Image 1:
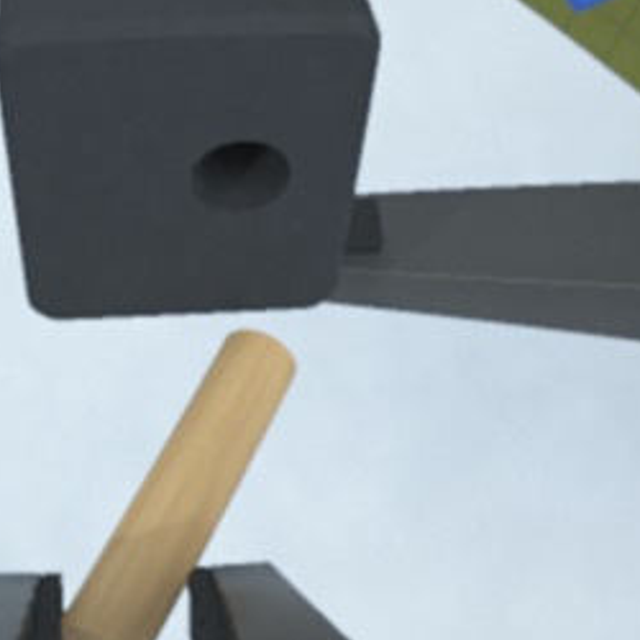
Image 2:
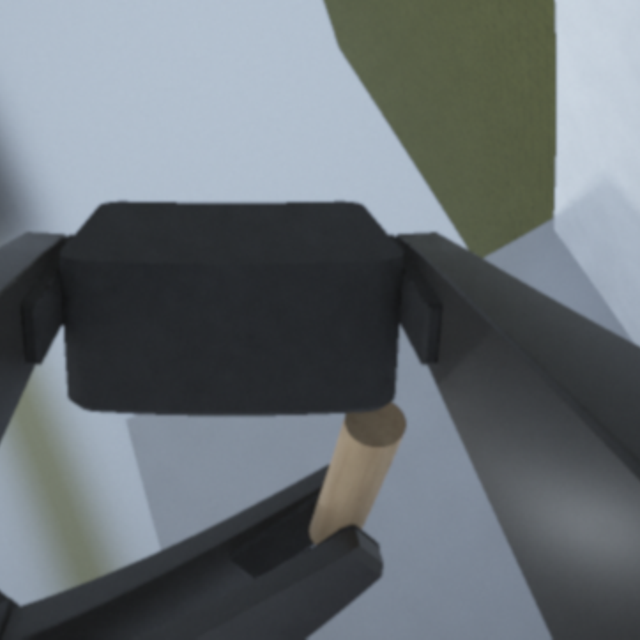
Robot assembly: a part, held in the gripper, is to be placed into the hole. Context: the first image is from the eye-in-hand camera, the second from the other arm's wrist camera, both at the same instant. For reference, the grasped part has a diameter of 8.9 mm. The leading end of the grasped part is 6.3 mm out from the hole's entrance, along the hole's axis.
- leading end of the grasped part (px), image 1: [259, 357]
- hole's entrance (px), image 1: [240, 177]
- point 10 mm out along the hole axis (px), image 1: [252, 253]
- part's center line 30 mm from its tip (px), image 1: [140, 574]
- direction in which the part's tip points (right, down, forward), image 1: [0.47, -0.65, 0.60]
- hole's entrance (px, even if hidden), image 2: [216, 379]
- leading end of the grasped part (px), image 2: [375, 421]
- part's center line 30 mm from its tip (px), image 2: [342, 510]
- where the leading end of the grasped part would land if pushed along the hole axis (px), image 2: [378, 383]
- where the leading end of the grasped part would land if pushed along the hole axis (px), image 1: [253, 313]

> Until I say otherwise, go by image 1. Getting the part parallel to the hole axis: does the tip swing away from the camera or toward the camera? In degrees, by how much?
toward, 8°

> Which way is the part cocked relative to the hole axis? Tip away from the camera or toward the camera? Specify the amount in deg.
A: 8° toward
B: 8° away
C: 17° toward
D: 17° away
B

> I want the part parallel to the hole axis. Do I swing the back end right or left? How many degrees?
right, 28°

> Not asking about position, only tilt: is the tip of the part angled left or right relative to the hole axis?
right

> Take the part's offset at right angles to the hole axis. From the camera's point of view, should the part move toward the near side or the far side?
Toward the near side.

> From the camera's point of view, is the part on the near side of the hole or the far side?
The far side.
